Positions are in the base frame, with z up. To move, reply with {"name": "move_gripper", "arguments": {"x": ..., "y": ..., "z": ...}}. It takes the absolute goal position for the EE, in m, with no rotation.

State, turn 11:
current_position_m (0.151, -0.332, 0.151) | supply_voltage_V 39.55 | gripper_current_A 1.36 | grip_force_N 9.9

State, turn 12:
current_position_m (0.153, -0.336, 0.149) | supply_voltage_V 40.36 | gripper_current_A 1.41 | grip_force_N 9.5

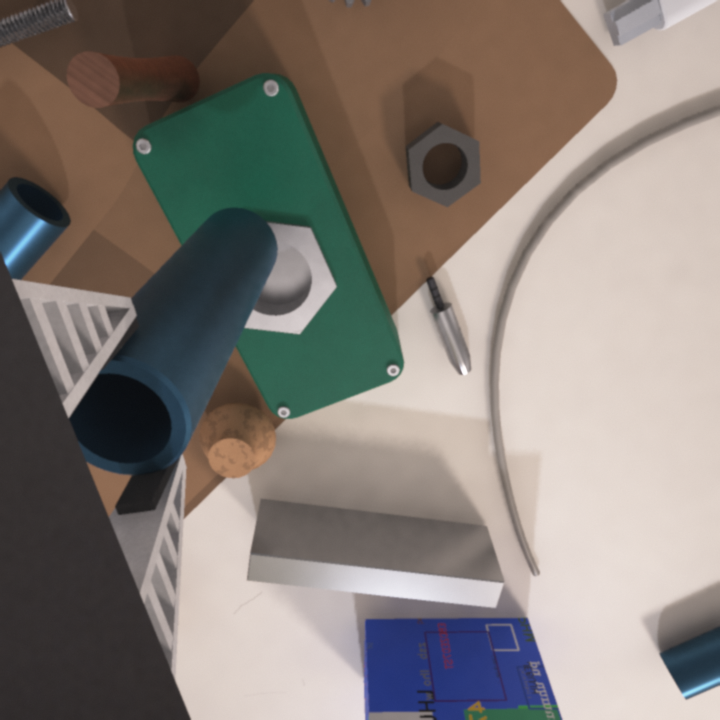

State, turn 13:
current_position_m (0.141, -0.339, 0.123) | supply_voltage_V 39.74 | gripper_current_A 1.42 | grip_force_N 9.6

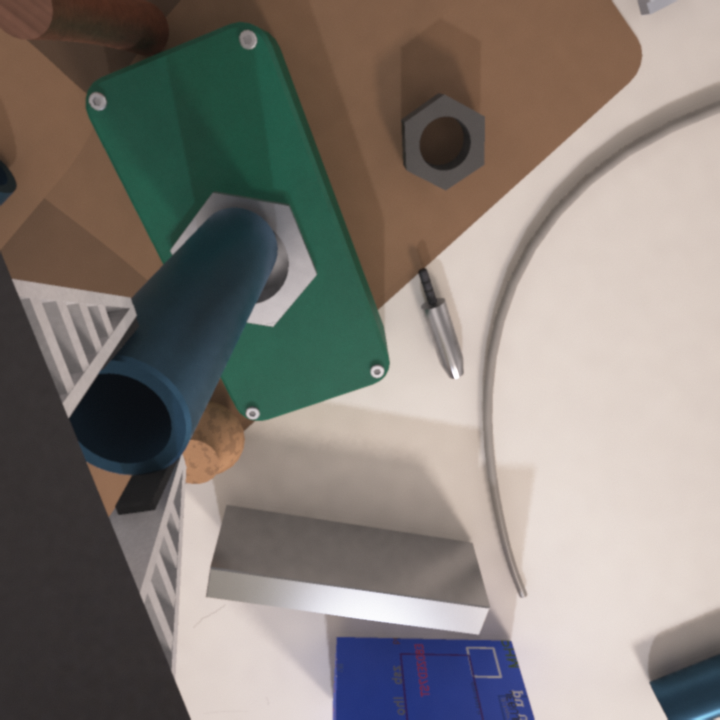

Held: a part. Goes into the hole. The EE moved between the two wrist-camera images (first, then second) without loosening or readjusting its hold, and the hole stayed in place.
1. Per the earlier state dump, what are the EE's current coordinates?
(0.141, -0.339, 0.123)
